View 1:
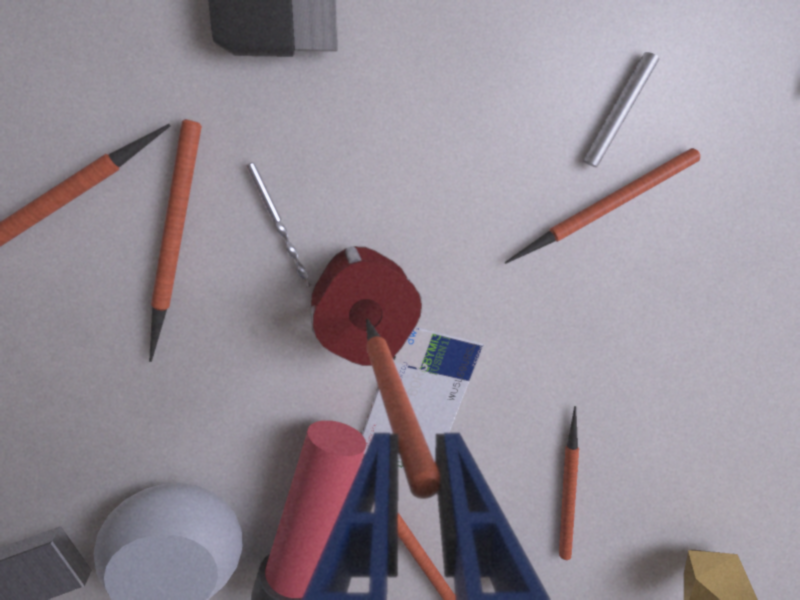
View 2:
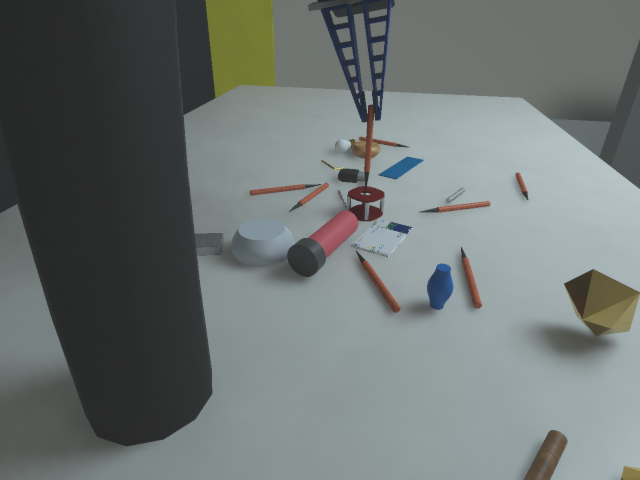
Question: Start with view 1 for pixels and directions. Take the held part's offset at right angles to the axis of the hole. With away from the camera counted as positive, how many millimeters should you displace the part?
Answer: -0.8 mm
